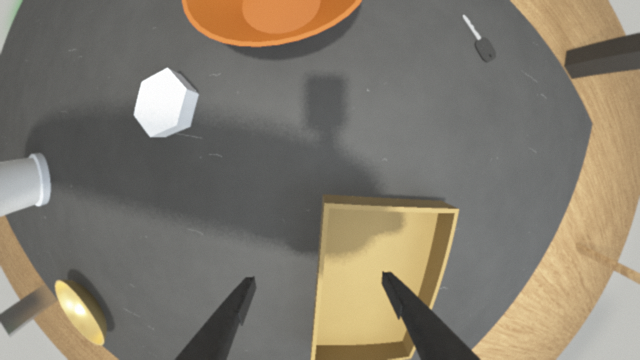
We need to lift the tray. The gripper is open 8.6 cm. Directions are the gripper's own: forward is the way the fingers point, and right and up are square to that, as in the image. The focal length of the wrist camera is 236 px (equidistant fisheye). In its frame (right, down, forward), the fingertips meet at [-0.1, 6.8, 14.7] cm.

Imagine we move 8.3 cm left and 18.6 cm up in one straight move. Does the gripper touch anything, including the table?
No.

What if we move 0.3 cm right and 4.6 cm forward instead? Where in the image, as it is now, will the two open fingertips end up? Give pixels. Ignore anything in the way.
[270, 252] and [370, 248]

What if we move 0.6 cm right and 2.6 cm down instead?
[269, 310] and [386, 305]

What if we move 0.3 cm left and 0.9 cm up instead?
[250, 270] and [378, 266]
